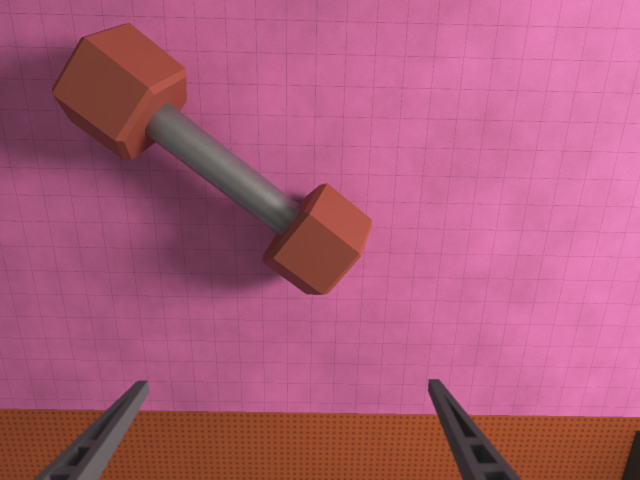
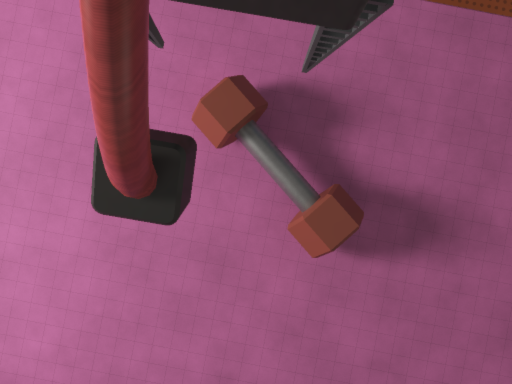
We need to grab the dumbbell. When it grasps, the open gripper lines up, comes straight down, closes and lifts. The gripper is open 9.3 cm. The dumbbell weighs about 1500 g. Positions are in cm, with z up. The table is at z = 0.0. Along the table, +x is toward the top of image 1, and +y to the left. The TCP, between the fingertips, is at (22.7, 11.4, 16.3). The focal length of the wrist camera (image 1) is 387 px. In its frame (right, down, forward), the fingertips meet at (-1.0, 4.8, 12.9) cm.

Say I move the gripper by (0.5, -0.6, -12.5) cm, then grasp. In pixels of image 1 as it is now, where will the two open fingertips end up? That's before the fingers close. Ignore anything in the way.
(238, 252) and (383, 252)

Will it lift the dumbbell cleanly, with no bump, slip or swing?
No

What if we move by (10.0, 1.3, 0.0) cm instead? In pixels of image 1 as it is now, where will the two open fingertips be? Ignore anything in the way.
(50, 58) and (408, 57)

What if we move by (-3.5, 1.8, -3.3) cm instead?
(148, 404) and (359, 403)
